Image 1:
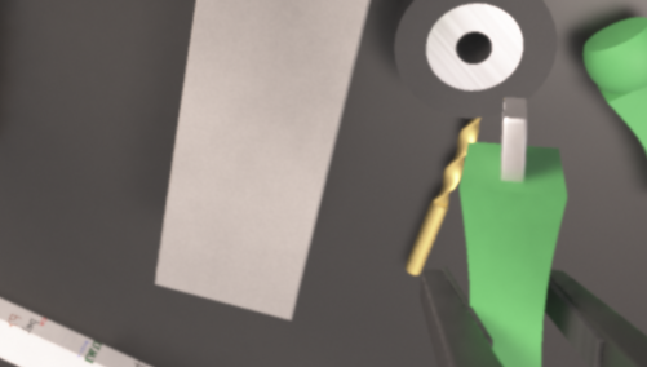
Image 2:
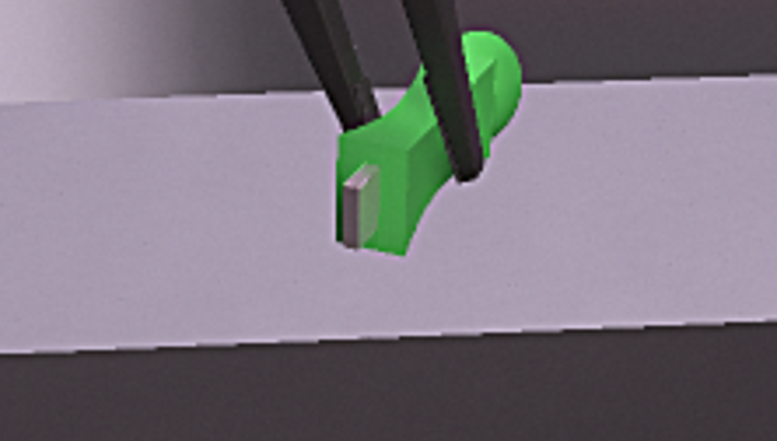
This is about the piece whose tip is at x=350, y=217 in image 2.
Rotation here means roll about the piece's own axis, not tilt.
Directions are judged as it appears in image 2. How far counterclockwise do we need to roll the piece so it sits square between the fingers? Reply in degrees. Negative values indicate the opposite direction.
21

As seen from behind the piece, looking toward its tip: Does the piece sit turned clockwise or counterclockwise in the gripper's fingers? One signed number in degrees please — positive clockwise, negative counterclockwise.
-21

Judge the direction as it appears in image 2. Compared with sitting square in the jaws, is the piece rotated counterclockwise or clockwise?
clockwise

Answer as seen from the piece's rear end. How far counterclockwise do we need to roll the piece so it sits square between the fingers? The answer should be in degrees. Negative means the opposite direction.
-21
